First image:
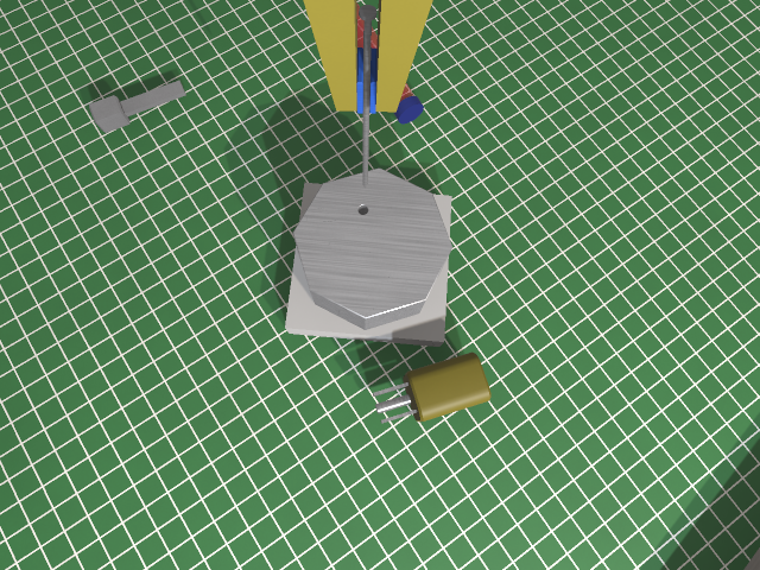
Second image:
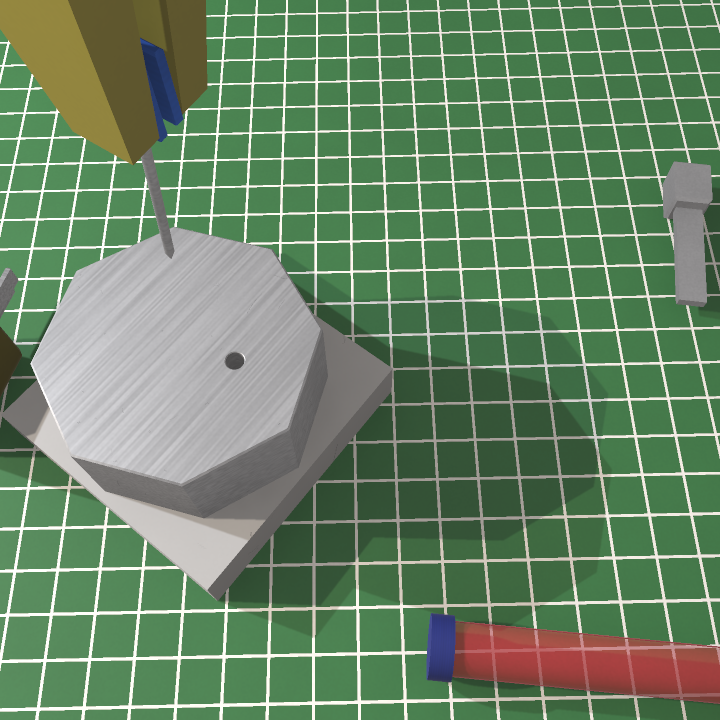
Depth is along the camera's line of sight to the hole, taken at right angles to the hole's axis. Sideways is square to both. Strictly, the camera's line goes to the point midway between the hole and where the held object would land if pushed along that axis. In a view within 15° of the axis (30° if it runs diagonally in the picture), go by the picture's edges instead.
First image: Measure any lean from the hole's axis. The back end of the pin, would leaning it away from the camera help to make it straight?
No
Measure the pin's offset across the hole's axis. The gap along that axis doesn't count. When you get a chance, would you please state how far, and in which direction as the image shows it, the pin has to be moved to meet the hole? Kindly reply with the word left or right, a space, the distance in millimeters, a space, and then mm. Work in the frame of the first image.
left 0.7 mm
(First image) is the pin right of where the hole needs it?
yes
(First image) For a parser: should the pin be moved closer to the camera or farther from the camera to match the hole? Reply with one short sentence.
It should be moved farther from the camera.
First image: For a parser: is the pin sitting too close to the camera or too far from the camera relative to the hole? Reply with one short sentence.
It is too close to the camera.
